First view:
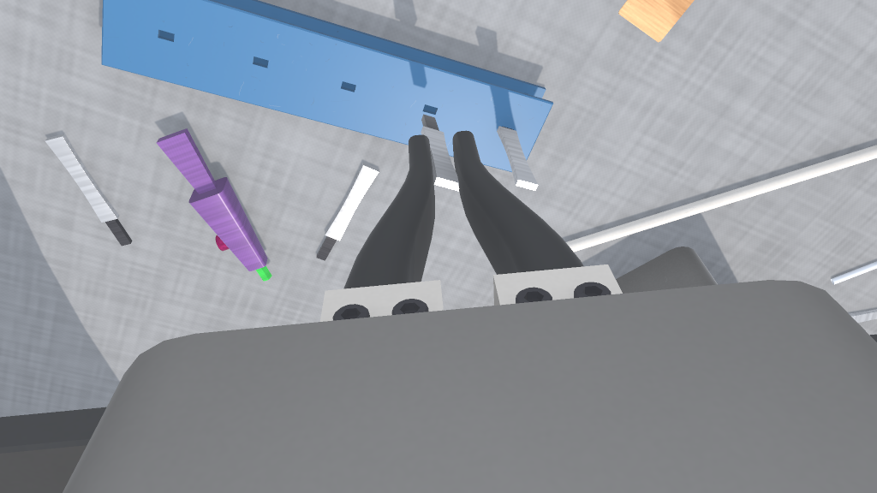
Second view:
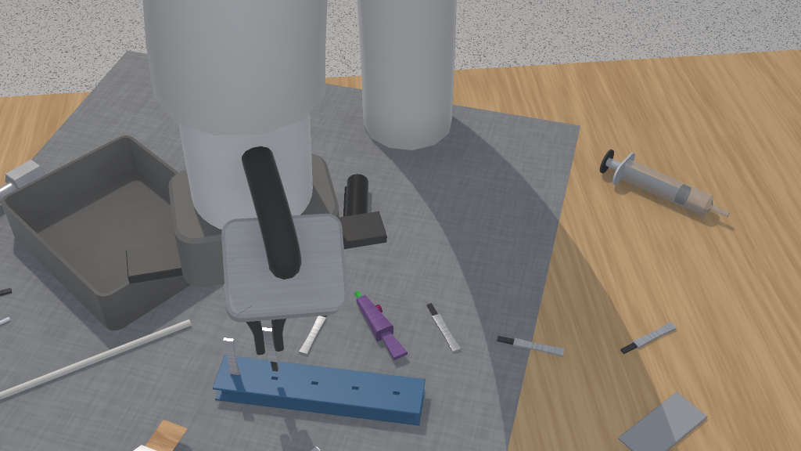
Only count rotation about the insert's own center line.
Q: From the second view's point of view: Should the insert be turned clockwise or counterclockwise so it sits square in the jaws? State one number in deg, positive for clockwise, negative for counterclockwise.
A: -24
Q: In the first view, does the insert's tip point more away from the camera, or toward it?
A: Away
